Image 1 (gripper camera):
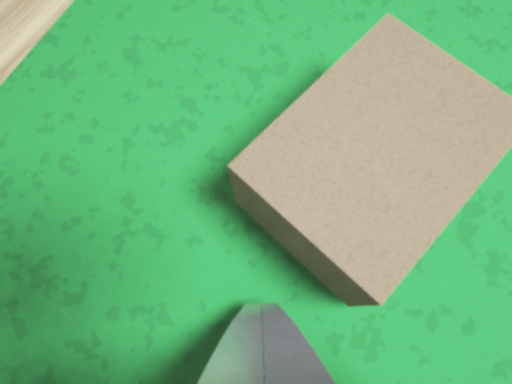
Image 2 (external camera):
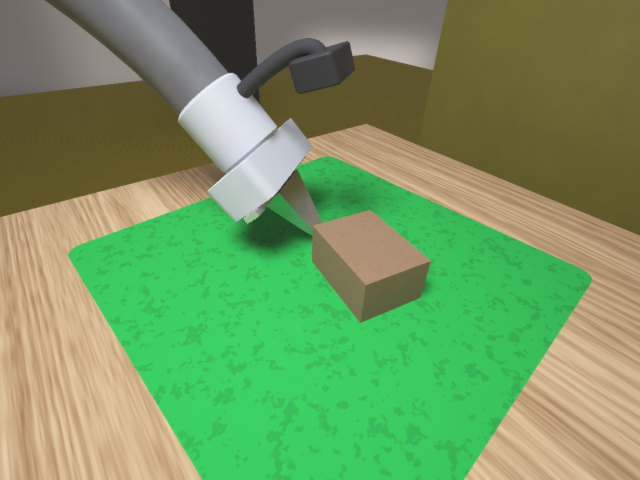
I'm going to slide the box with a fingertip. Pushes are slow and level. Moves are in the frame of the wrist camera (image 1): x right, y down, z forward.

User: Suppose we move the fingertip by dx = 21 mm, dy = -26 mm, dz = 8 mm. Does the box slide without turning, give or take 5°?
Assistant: Yes

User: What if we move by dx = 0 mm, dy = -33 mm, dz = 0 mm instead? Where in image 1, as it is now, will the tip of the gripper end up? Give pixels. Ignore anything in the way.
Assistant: (260, 222)
